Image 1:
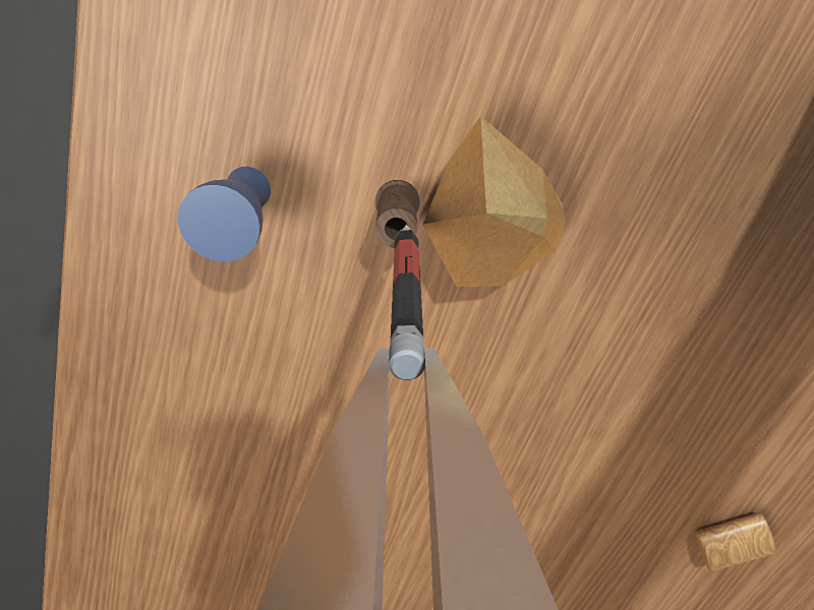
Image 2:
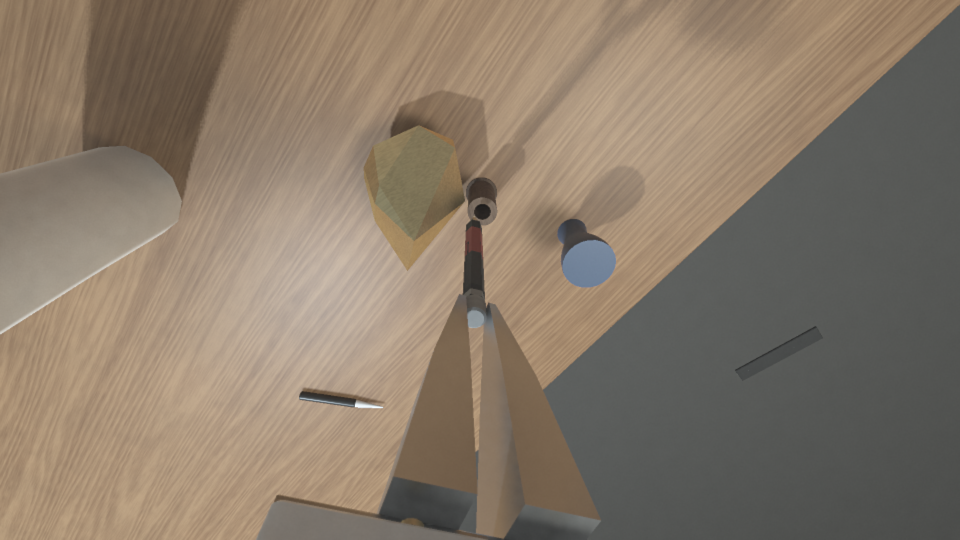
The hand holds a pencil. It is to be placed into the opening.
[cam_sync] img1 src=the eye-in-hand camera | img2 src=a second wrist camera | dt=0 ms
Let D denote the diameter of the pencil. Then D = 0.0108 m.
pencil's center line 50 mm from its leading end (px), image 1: (406, 268)
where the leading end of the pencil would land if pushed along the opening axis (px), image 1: (406, 222)
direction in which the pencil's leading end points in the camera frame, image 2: [-0.01, -0.46, 0.89]
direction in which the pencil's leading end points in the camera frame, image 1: [-0.01, -0.46, 0.89]
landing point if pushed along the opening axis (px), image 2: (474, 214)
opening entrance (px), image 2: (482, 211)
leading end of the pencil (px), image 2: (474, 217)
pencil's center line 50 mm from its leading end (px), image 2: (474, 247)
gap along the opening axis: 6.0 mm
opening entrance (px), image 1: (396, 228)
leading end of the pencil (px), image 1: (406, 226)
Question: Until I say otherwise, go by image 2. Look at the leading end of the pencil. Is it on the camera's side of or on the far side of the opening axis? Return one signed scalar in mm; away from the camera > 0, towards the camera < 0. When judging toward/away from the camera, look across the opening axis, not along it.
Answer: 1.6
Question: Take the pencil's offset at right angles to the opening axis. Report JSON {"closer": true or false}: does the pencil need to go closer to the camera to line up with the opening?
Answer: {"closer": true}
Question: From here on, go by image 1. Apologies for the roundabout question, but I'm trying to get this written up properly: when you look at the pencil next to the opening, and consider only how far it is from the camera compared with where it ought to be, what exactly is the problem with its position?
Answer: It's too close to the camera
